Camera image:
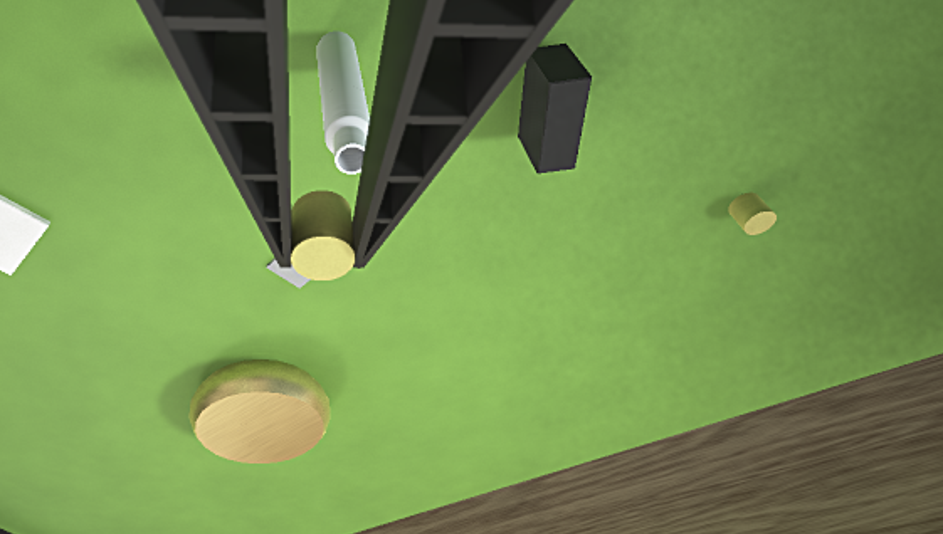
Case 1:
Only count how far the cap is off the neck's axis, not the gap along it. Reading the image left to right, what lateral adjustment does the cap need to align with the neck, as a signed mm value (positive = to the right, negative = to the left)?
+10.3 mm

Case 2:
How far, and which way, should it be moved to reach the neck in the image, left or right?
10.3 mm right

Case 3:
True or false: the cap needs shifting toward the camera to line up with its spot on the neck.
False

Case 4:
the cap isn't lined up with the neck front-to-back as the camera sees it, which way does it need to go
back, away from the camera

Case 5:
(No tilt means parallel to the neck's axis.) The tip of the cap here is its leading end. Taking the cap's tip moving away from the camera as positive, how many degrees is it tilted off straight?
-5°

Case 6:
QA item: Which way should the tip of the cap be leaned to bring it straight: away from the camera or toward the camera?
The tip should be leaned 5° away from the camera.
